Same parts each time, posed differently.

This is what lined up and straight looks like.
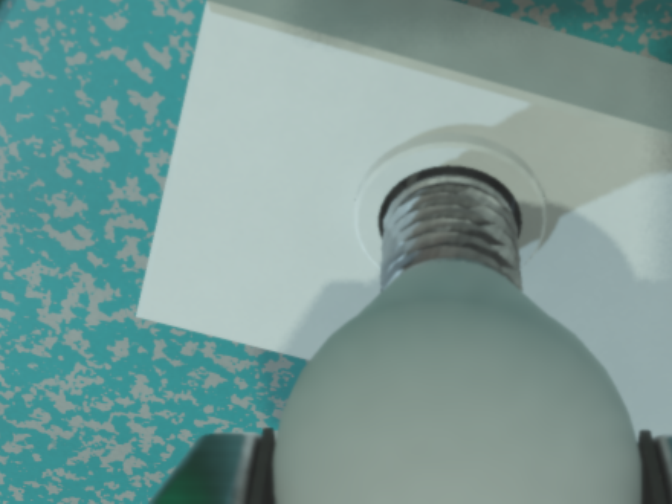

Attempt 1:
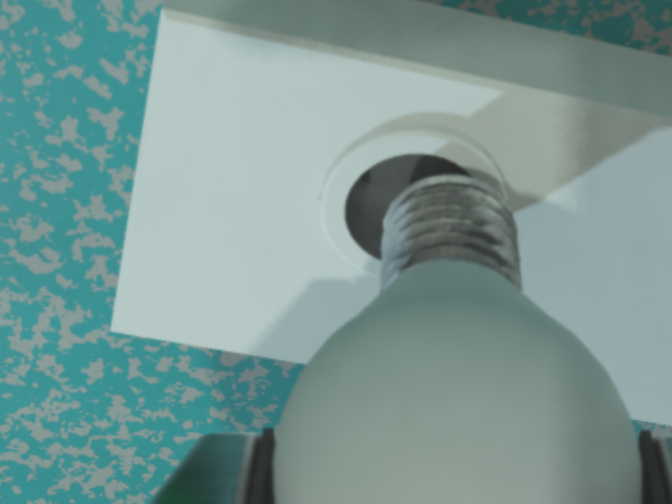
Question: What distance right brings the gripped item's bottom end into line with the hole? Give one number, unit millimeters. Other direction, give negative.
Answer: -3.6
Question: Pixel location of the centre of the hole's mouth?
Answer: [414, 212]
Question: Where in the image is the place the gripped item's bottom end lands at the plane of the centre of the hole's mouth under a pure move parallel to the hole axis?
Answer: [447, 208]
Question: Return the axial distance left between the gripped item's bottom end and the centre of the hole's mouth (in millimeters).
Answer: 3.0 mm

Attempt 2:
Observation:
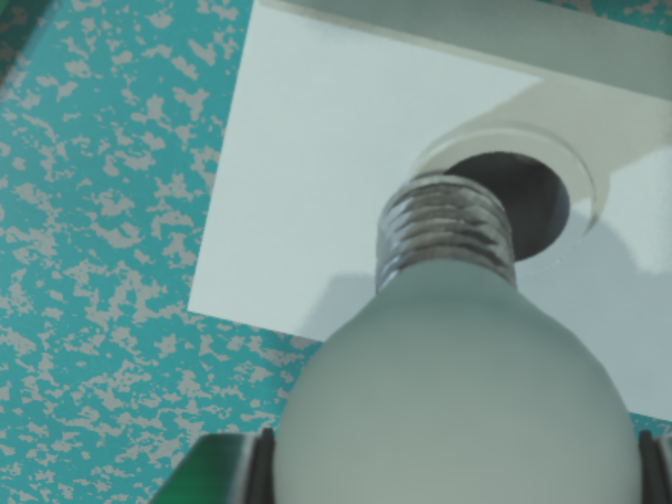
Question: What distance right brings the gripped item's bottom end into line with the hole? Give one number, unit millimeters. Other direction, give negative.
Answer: 5.9
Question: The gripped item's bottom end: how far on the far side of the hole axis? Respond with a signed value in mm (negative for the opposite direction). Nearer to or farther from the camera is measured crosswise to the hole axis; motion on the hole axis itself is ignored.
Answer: 0.1
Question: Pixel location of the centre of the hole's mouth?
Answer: [498, 210]
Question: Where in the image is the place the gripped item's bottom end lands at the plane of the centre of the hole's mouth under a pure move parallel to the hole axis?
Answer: [442, 213]
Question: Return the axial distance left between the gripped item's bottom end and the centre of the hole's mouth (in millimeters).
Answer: 2.1 mm

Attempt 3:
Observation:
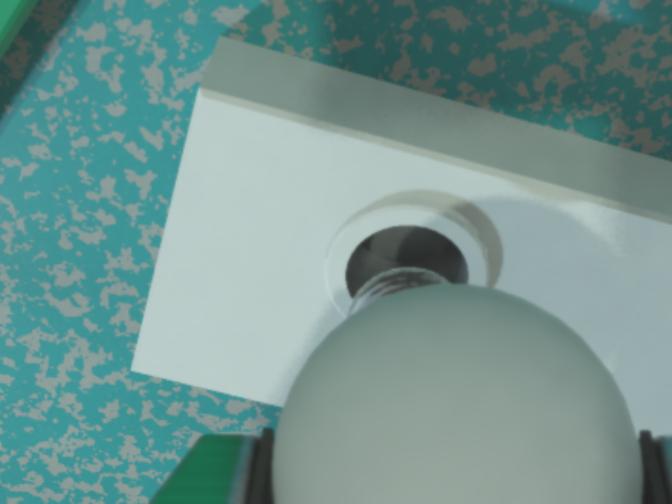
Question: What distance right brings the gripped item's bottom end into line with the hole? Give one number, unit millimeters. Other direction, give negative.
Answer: 0.2
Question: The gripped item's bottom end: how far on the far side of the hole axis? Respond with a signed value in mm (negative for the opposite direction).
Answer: -2.8
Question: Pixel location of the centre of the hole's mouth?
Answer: [406, 277]
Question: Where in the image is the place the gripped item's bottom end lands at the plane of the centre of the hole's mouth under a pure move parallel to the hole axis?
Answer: [405, 258]
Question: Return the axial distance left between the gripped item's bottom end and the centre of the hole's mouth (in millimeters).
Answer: 12.9 mm

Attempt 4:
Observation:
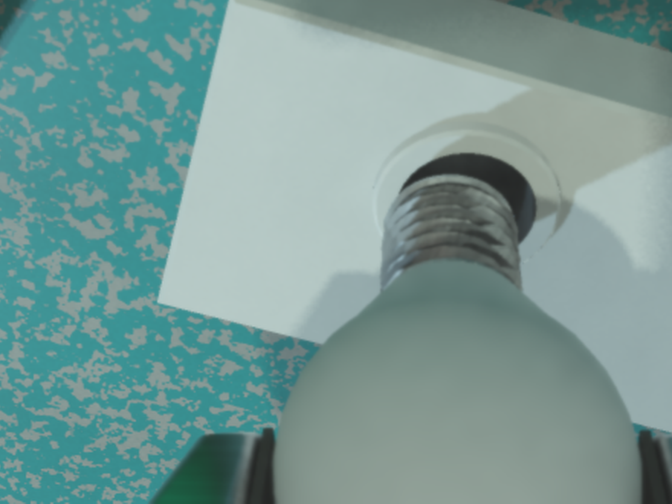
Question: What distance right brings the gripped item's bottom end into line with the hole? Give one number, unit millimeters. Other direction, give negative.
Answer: 1.8
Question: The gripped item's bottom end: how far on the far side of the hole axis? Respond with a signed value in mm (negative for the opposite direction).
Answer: -0.5
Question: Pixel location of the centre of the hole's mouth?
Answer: [465, 210]
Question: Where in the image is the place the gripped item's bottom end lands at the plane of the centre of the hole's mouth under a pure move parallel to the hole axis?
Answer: [449, 206]
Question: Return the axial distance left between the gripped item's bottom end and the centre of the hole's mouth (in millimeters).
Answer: 3.1 mm

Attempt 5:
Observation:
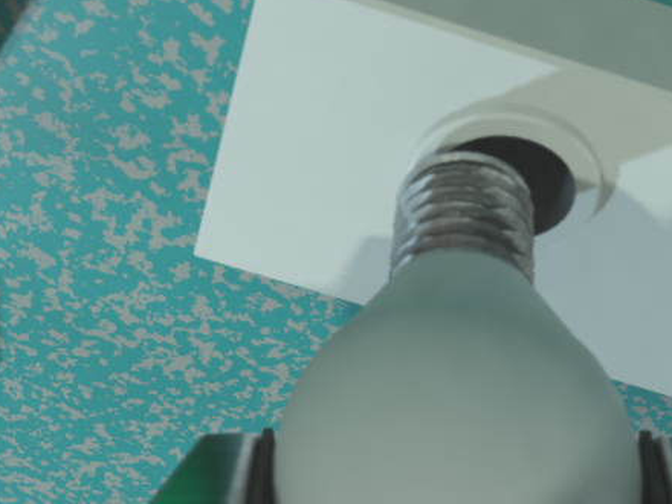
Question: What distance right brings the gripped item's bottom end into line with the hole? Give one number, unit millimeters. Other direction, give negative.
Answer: 3.9
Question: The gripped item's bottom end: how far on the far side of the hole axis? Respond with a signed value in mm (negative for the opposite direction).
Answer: -0.7
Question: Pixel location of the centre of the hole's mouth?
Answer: [502, 190]
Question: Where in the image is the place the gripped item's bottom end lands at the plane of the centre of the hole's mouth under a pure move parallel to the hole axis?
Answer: [465, 182]
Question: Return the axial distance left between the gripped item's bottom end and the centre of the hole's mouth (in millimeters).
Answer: 2.5 mm

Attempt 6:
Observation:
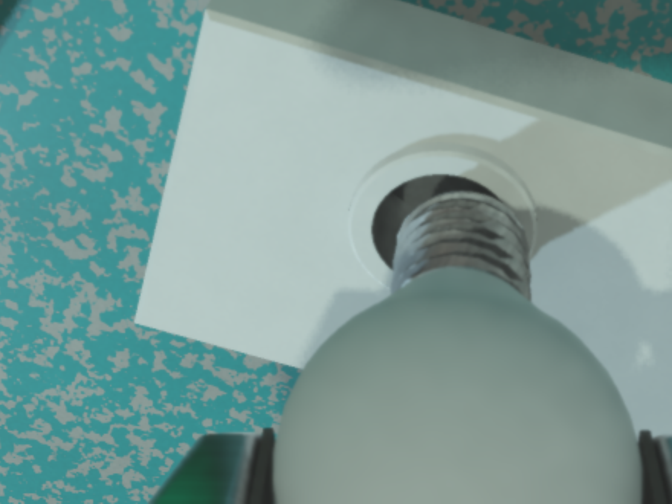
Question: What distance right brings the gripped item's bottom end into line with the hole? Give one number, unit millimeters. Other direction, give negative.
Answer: -2.2
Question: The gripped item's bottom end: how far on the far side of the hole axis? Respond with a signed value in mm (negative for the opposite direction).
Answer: 0.6
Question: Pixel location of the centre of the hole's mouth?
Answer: [441, 233]
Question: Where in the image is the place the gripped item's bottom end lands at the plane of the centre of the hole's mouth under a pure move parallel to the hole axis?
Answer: [462, 237]
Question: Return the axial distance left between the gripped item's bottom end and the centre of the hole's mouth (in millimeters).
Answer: 1.0 mm

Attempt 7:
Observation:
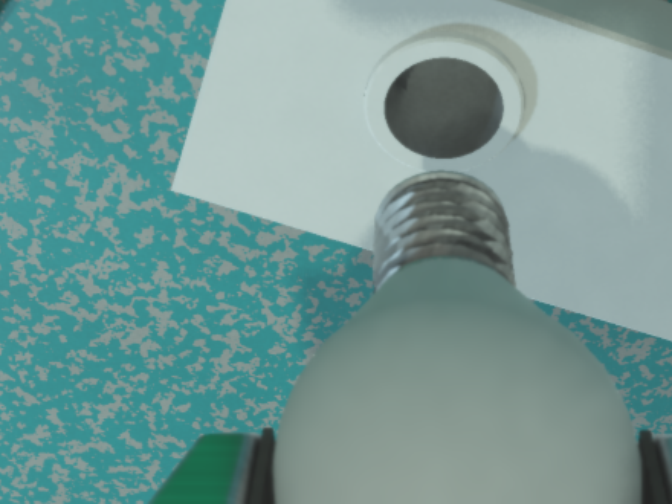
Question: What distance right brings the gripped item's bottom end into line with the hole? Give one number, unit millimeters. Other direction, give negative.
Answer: 0.5
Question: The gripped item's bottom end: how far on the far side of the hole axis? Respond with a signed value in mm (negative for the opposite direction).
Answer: -1.8
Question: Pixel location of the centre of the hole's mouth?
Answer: [443, 109]
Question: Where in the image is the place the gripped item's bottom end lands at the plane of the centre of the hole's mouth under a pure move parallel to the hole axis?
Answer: [439, 97]
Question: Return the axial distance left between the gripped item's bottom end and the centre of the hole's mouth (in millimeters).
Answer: 24.7 mm
